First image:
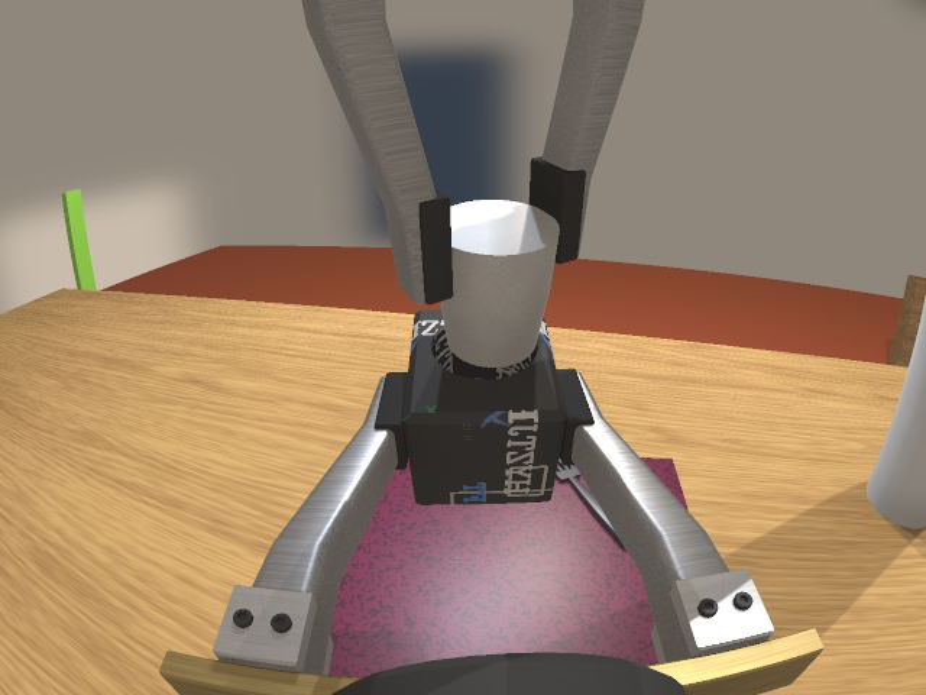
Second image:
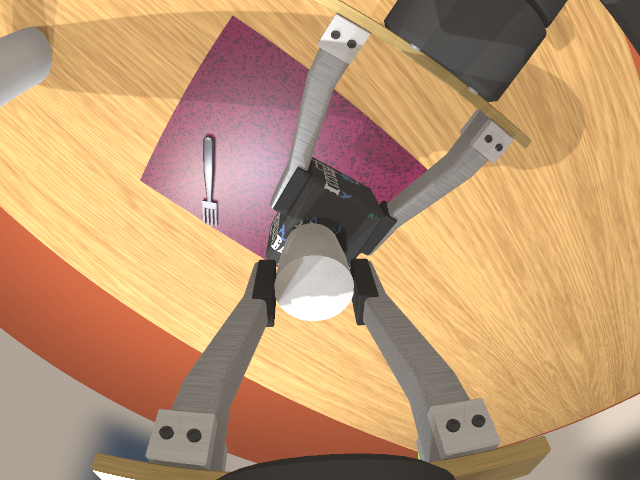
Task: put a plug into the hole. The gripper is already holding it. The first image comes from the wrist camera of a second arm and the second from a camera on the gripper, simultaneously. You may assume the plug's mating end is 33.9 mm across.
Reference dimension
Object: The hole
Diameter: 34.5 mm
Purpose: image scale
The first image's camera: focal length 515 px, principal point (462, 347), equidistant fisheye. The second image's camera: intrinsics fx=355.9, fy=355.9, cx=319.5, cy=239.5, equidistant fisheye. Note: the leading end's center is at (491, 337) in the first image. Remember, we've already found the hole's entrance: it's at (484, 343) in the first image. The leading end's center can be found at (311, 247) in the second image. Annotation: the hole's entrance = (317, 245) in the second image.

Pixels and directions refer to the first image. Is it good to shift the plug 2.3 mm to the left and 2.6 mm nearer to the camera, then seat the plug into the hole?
Yes. It's already straight, so go ahead.
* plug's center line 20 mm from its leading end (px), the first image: (493, 285)
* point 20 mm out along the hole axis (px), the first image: (485, 291)
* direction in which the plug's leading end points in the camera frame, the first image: [0.00, 0.77, 0.63]
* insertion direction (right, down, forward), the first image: [0.02, 0.78, 0.62]
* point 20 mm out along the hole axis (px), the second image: (319, 265)
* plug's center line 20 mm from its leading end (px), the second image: (312, 266)
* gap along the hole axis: 0.5 mm
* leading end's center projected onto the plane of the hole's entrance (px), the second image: (311, 247)
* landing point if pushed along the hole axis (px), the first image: (491, 339)
